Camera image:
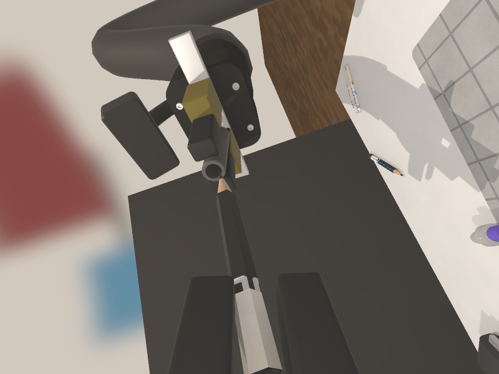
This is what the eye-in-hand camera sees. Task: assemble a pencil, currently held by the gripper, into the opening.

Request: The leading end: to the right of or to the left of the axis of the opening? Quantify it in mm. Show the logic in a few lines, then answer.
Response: Leading end at [220, 175], opening at [213, 171]
Gap along the axis ≈ 12.4 mm
Pushed straight in, it lands at [222, 163]
Its miss has a component of 7.5 px to the right
Scale that way ≈ 1.87 px/mm
Offset = 7.5 / 1.87 = 4.0 mm
Answer: 4.0 mm right
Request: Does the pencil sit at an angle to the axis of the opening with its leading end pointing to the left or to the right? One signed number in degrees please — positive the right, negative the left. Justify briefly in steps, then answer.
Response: Leading end at [220, 175]
50 mm back along its center line: [237, 251]
If it were straight, that would be at [209, 253]
The difference has a component of 26.5 px to the right
At about 3.01 px/mm, that's 26.5 / 3.01 = 8.8 mm
Its rear end leans asin(8.8 / 50) = 10° that way, so its leading end points to the left
Answer: -10
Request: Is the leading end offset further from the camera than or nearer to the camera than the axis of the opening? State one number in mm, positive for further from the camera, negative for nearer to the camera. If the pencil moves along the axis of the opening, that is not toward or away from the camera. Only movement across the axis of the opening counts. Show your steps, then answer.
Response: Leading end at [220, 175], opening at [213, 171]
Gap along the axis ≈ 12.4 mm
Pushed straight in, it lands at [222, 163]
Its miss has a component of 9.1 px nearer to the camera
Scale that way ≈ 1.62 px/mm
Offset = 9.1 / 1.62 = 5.6 mm
Answer: -5.6
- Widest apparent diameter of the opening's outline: 17 px
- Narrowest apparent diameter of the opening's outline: 14 px
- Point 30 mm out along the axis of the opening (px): [207, 204]
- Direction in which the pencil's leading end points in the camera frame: [-0.20, -0.54, 0.82]
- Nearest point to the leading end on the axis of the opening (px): [211, 183]
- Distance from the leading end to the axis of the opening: 6.9 mm
